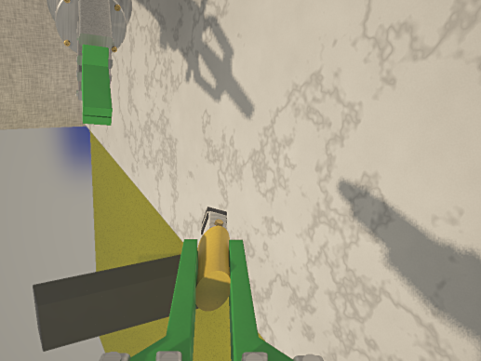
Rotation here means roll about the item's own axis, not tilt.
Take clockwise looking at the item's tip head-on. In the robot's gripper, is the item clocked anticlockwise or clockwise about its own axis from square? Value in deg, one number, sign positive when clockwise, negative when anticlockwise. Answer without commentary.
-16.7

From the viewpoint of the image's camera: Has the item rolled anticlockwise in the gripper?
No
